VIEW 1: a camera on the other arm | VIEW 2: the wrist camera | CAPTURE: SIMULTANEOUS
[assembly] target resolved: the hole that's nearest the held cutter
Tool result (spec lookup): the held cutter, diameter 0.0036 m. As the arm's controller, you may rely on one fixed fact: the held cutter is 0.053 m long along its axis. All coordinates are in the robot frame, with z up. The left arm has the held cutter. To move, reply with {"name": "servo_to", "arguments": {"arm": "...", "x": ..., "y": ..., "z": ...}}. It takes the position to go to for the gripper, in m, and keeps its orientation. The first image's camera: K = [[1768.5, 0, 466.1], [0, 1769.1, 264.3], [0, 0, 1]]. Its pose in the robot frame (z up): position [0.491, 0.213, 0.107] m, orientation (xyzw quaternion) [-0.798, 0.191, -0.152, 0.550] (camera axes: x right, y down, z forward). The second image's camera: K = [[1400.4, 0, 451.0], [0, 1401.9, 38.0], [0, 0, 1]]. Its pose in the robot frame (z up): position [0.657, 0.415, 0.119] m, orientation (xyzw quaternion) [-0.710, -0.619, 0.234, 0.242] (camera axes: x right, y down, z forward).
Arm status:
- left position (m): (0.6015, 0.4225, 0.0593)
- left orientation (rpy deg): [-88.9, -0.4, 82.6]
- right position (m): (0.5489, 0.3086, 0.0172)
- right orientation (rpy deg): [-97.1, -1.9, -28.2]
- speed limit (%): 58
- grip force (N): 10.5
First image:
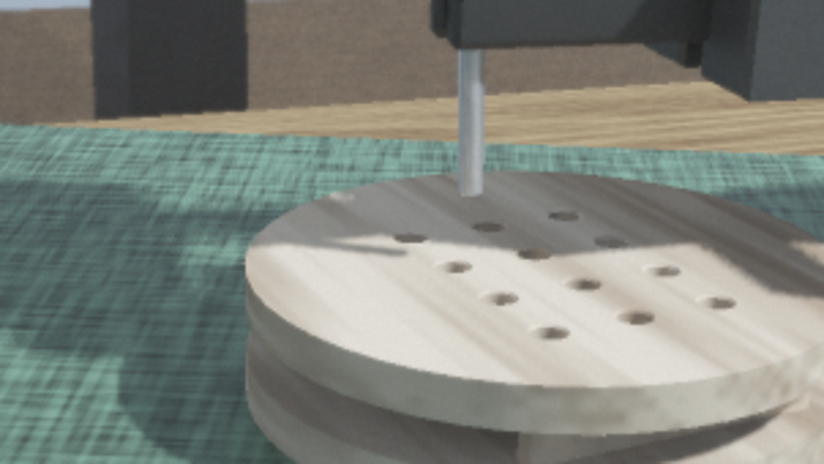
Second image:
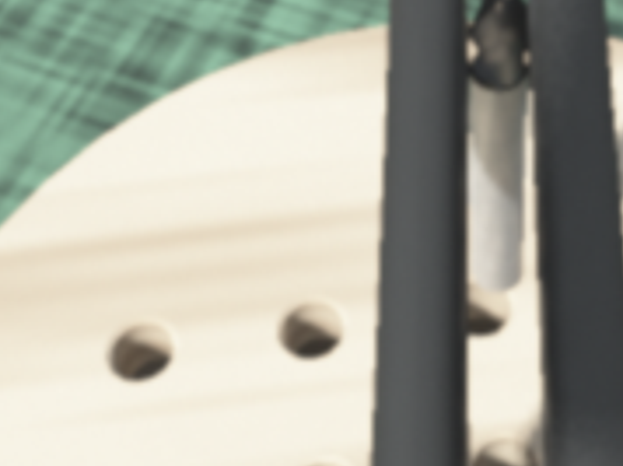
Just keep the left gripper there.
{"name": "servo_to", "arguments": {"arm": "left", "x": 0.6015, "y": 0.4225, "z": 0.0593}}
